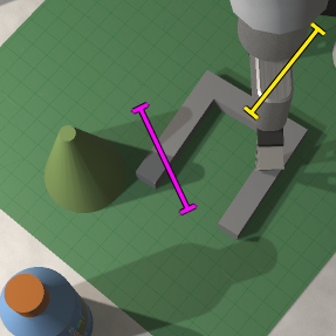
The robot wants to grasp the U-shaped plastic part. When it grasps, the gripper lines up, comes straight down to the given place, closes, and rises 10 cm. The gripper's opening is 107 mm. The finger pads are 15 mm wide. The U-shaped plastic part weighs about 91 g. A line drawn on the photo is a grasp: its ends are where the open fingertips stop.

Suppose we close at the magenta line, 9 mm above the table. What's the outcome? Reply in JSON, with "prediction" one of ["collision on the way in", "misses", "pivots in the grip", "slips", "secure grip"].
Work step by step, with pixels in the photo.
Open fingertips: (140, 108) and (187, 209)
Way in: clear.
The fingers overlap it by 7 mm from their tips.
Width at the pads: 33 mm
Once gripped, the pads press on it head-on.
Weight: about 91 g
Center of mass: (228, 144), 61 mm horizontally from the middle of where it's gripped
The pads can hold that.
Answer: {"prediction": "secure grip"}
